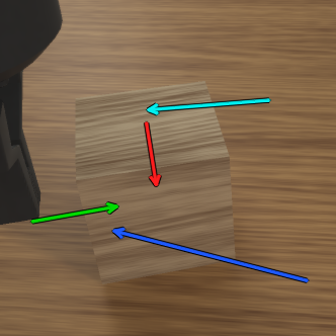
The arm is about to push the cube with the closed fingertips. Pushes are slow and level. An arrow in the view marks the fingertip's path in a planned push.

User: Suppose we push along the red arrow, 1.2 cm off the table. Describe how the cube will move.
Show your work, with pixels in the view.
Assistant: The push goes from (146, 123) to (156, 184).
In the view, it goes mostly down.
The center of mass is at (155, 179). Projected to the push's height, it's at (159, 203).
The push's line passes through the center of mass.
Pushing down, through the center of mass, slides it with almost no turn.
Answer: It slides along with almost no turn.
